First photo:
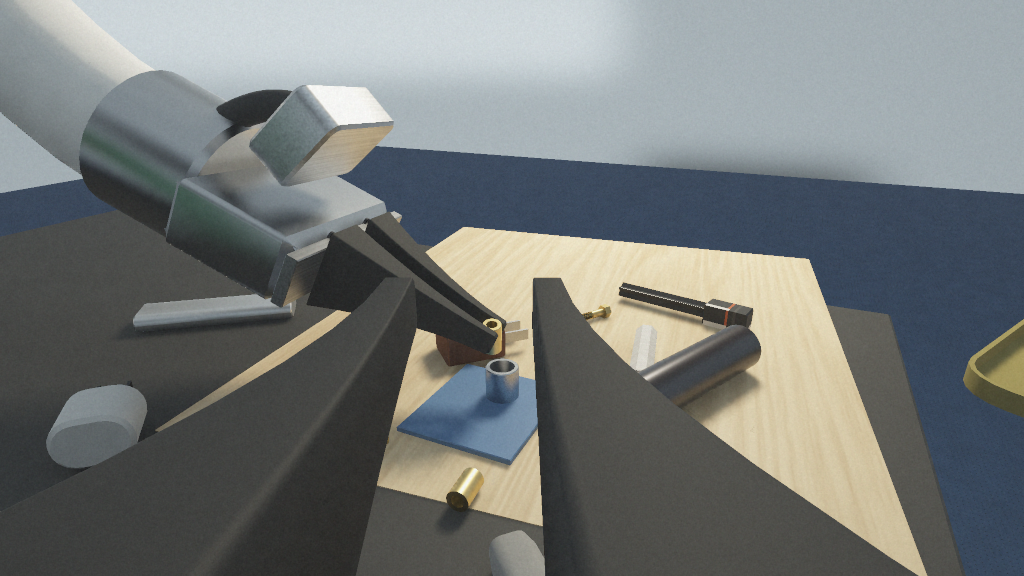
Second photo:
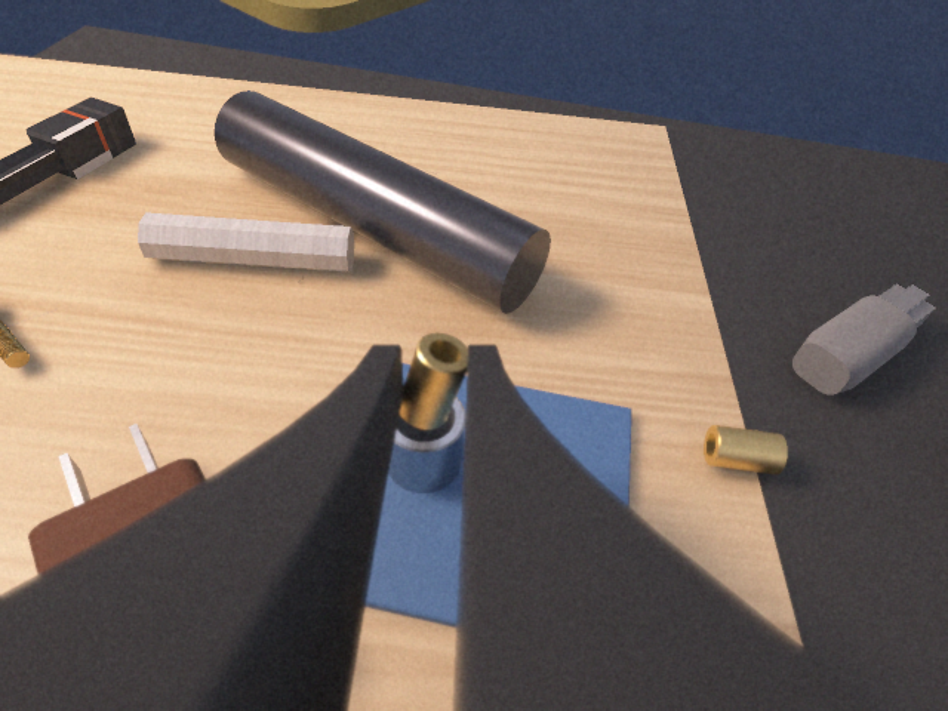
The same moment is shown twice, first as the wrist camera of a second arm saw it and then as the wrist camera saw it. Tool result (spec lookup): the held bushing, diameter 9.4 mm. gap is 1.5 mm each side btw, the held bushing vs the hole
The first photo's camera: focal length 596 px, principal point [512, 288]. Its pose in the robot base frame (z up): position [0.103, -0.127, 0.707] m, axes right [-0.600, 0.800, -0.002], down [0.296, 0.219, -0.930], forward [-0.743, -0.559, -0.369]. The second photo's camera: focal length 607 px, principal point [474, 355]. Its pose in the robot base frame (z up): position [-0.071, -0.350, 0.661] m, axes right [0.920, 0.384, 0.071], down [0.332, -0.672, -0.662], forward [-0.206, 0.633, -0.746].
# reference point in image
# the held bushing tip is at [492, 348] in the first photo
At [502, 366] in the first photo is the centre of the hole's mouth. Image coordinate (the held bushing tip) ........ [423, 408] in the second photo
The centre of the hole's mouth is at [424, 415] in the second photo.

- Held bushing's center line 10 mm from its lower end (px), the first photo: [491, 332]
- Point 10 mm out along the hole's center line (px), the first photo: [502, 348]
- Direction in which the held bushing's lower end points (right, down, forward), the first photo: [-0.01, 0.82, 0.58]
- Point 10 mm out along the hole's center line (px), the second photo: [425, 384]
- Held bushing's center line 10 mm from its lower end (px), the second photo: [437, 371]
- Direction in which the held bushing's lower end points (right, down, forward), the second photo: [-0.29, 0.69, 0.66]
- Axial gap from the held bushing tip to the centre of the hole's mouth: 9.2 mm
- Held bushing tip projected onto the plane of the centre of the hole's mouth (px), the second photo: [422, 437]
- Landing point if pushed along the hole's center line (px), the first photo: [492, 365]

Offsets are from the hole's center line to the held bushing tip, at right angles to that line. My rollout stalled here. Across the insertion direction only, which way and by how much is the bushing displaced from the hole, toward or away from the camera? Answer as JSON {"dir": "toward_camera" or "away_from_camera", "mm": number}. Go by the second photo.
{"dir": "toward_camera", "mm": 5.0}

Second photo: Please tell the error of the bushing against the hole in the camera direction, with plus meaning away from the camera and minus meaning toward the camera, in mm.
-5.0 mm

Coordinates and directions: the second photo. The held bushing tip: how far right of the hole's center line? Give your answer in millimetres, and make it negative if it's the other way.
-0.2

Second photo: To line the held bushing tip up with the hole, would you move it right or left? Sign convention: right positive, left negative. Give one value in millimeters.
0.2

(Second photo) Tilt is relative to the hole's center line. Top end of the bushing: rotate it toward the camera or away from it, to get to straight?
Toward

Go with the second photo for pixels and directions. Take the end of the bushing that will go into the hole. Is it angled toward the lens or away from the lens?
Toward the lens

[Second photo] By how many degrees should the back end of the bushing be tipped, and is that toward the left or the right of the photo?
13.1°, toward the left.

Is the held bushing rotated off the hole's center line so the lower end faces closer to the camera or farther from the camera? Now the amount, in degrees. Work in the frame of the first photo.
13.6 deg farther

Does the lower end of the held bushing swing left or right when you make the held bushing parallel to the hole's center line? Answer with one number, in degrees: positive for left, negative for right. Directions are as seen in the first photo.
-0.6

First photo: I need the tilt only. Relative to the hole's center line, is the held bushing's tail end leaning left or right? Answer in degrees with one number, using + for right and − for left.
0.6
